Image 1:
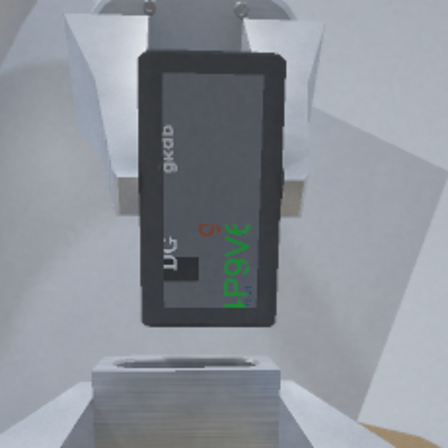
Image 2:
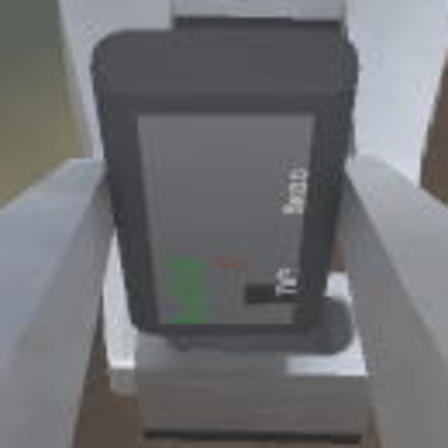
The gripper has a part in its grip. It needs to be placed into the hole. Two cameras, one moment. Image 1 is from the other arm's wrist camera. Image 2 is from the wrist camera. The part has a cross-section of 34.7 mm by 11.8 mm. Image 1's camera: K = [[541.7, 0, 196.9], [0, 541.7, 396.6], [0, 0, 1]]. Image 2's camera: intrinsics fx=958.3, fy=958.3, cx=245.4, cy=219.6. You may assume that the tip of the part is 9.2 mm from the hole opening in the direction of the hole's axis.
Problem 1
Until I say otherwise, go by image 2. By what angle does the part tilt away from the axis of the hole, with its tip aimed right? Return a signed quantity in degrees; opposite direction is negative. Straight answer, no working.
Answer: 1
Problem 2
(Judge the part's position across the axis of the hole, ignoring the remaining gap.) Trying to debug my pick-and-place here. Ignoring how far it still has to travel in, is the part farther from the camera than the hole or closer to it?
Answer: Closer
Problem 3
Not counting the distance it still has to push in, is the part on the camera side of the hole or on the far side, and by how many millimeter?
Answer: On the camera side, 3.5 mm.
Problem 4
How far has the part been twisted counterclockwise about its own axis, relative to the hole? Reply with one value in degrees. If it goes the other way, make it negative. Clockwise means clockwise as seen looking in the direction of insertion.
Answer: 2
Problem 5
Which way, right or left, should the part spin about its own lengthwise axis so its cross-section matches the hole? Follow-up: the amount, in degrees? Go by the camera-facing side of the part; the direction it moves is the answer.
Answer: left, 2°
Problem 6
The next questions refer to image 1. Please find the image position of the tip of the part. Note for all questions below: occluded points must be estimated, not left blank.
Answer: (208, 325)
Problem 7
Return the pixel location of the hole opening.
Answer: (186, 362)
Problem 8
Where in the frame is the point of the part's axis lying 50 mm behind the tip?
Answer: (211, 115)
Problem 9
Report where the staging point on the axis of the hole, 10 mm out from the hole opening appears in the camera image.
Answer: (185, 323)
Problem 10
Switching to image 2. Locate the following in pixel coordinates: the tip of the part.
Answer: (226, 309)
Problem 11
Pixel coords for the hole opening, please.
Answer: (257, 320)
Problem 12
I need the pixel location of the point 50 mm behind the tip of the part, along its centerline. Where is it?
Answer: (225, 119)
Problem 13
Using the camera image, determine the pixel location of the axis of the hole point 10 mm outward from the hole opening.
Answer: (258, 292)
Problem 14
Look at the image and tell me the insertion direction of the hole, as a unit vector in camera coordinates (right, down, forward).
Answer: [-0.02, 0.60, 0.80]
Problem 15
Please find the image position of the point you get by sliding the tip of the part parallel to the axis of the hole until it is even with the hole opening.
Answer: (225, 335)
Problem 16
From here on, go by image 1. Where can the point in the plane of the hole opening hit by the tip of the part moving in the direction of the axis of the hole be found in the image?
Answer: (208, 360)
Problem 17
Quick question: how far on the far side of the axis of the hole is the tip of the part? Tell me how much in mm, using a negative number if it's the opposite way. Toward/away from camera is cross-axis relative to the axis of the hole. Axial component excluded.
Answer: 3.5
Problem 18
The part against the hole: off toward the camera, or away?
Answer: away
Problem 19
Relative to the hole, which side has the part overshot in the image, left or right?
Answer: Right
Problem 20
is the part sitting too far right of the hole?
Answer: yes
